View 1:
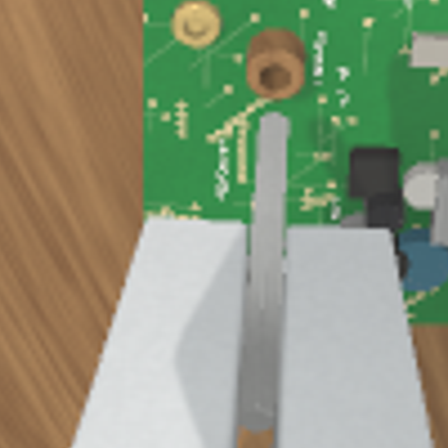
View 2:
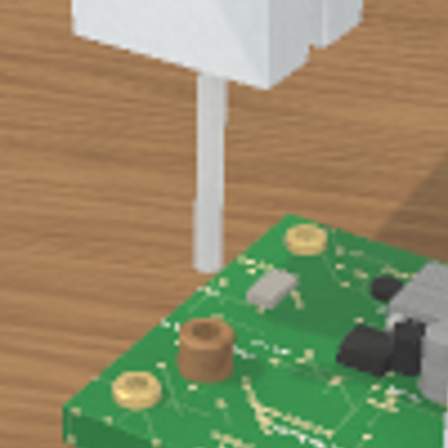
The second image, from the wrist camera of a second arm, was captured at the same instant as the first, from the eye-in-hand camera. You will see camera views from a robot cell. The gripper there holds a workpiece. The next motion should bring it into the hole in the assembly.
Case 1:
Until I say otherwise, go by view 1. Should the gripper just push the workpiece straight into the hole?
Yes. It's lined up and straight, so guide it straight in.

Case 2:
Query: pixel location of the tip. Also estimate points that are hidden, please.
(273,123)

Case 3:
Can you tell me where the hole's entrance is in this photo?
(275,77)

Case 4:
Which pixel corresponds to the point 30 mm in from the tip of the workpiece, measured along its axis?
(260,349)

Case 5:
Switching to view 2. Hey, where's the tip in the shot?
(208,266)

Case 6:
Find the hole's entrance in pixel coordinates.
(206,330)

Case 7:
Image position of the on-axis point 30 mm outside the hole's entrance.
(211,68)

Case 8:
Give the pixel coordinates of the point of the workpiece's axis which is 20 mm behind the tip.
(212,89)

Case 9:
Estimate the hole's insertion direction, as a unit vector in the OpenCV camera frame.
[-0.03, 0.84, 0.55]

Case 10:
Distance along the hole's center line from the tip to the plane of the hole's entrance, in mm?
7.8 mm

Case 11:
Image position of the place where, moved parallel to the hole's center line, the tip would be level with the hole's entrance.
(206,330)

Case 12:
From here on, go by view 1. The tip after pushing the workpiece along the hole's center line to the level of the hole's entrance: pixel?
(276,78)
